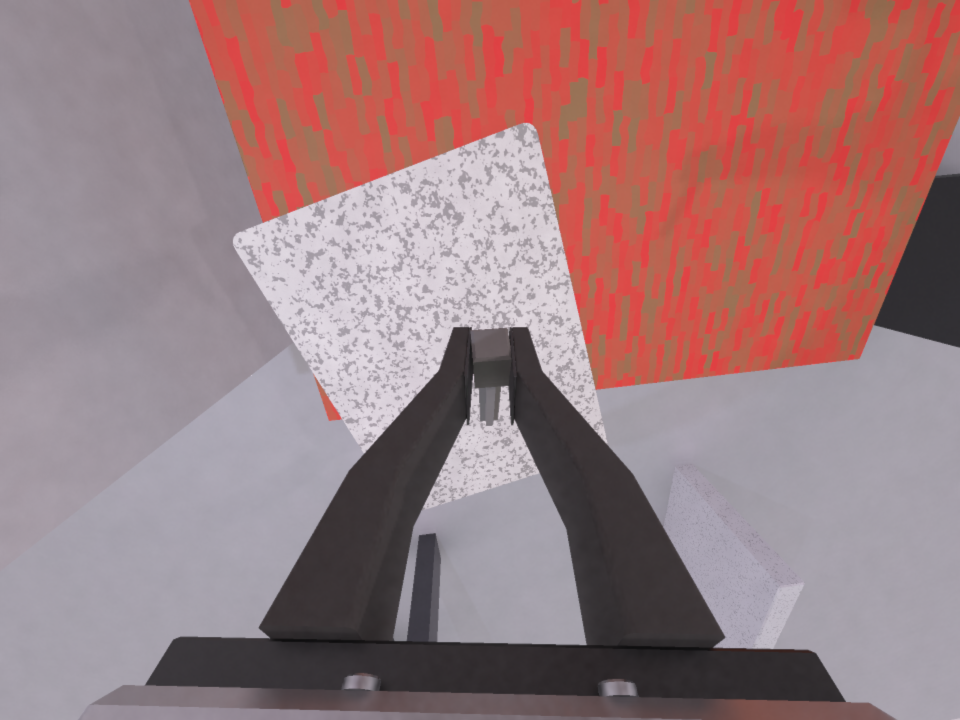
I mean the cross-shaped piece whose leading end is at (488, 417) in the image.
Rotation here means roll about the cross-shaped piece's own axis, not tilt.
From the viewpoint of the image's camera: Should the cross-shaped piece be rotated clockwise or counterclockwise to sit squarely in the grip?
clockwise
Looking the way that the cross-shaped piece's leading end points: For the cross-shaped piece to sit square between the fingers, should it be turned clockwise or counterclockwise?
clockwise
